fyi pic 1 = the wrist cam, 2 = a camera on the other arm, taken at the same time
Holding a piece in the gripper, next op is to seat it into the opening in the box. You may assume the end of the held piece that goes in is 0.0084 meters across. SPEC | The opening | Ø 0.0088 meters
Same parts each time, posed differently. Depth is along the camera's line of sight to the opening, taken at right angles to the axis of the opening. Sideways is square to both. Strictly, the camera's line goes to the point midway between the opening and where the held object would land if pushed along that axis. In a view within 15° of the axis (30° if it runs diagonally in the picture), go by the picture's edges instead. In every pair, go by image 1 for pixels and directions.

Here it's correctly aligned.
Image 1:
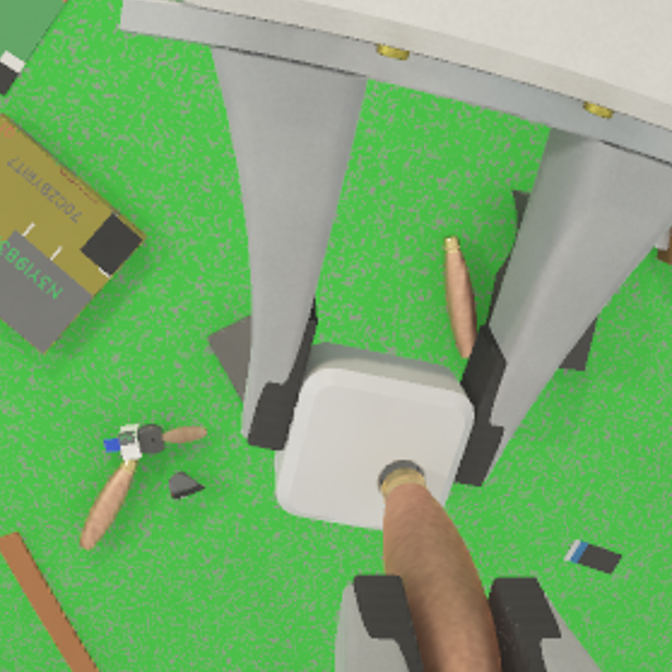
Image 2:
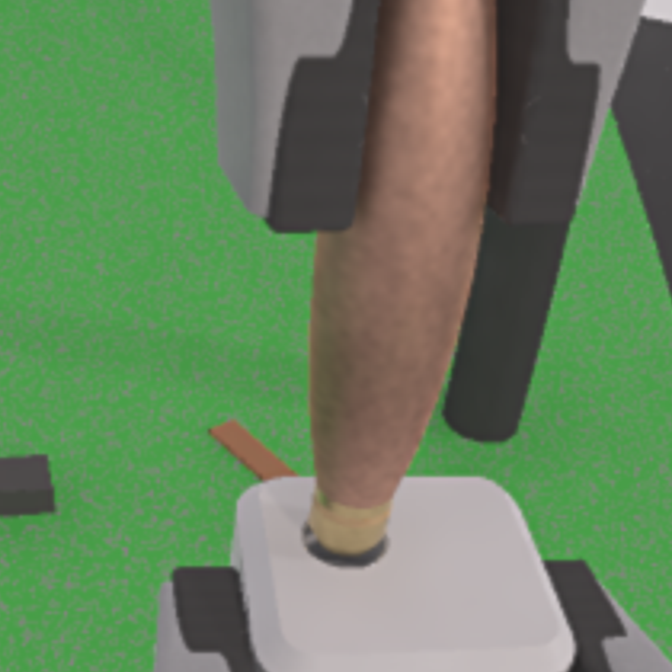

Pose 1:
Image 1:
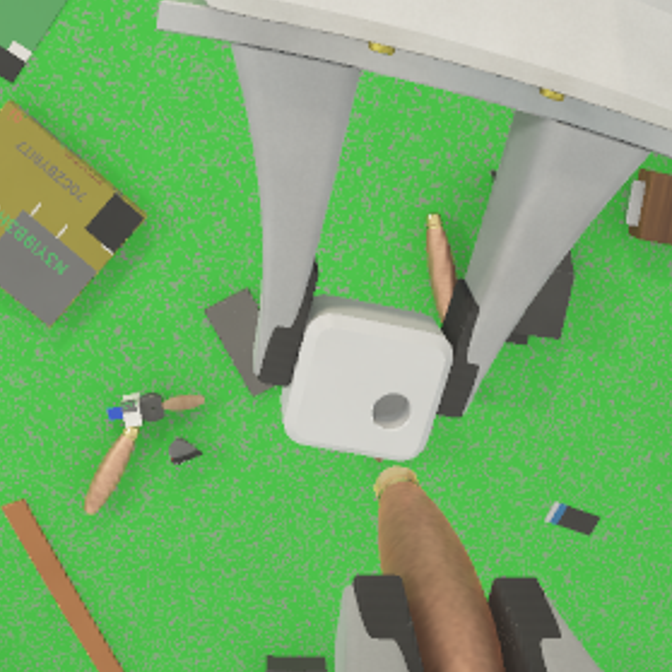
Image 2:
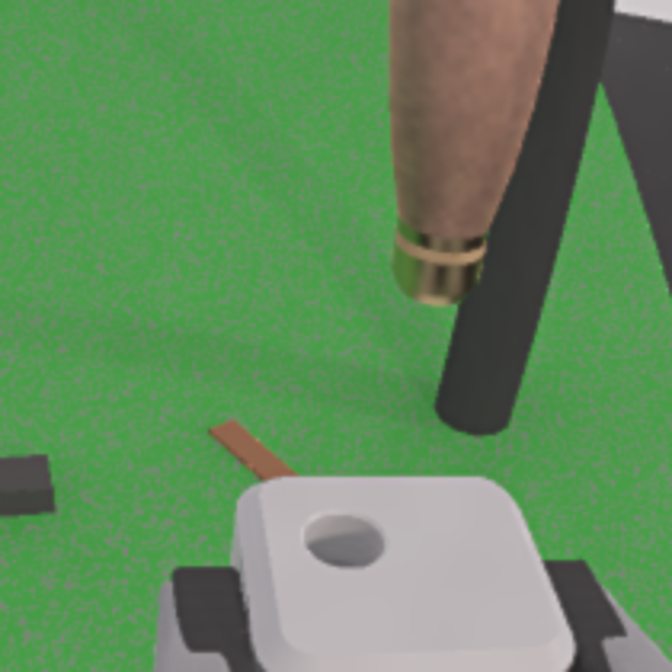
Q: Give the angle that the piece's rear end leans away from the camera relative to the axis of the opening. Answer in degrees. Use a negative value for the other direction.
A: 0
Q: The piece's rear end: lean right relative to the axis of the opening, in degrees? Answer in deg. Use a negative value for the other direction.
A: 1
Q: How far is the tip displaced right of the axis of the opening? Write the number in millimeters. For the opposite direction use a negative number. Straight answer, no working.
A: -4
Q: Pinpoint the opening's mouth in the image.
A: (392, 412)
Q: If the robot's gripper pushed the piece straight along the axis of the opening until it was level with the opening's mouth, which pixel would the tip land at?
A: (372, 412)

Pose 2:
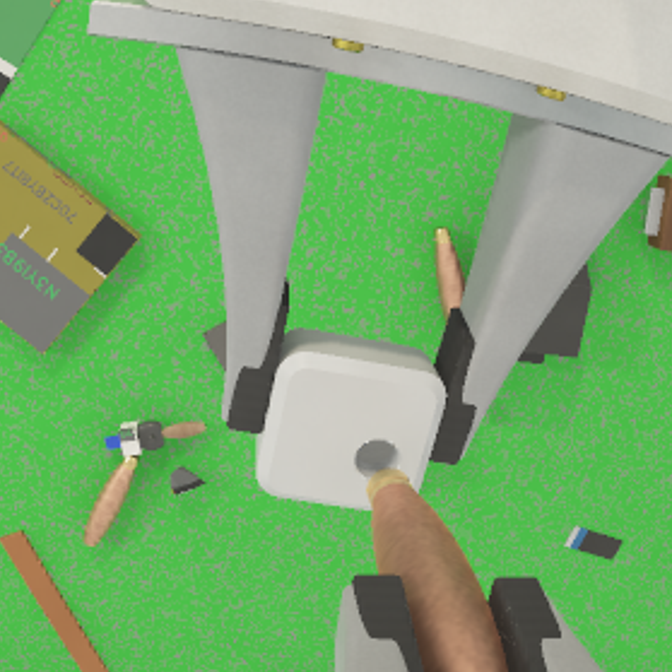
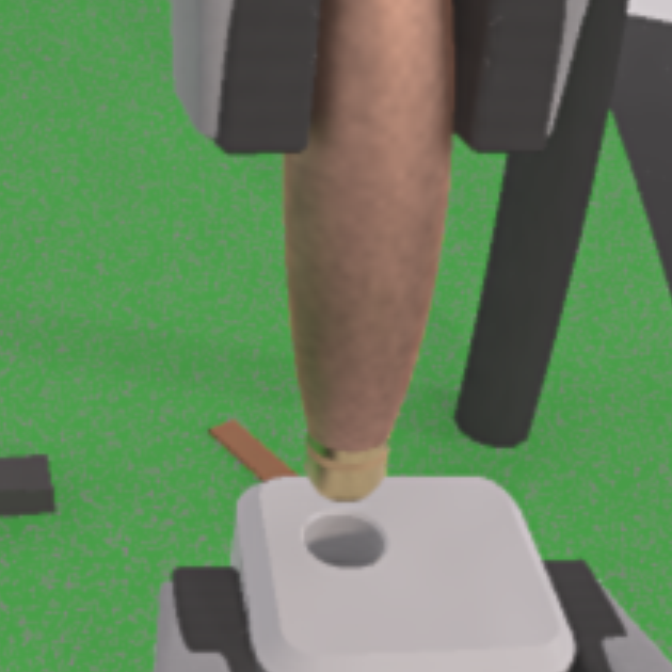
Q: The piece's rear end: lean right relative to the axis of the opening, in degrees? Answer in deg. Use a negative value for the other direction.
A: 4
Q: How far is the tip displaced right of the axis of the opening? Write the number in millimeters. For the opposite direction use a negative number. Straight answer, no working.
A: 0
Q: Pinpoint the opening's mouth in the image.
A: (377, 460)
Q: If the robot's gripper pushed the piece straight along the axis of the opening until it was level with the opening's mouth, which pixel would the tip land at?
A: (381, 465)
